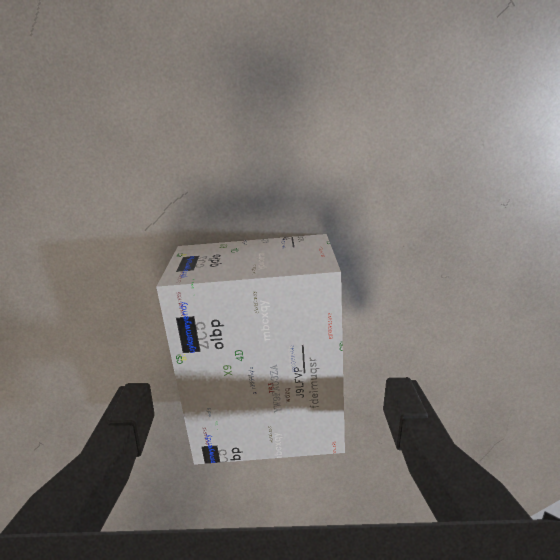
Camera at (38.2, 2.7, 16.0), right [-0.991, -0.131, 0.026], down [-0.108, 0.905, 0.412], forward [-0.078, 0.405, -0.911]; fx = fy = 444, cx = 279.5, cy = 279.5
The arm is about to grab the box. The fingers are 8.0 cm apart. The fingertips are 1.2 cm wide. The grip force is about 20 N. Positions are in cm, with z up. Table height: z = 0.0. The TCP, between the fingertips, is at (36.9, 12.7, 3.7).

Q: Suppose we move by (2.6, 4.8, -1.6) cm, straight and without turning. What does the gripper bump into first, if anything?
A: The box
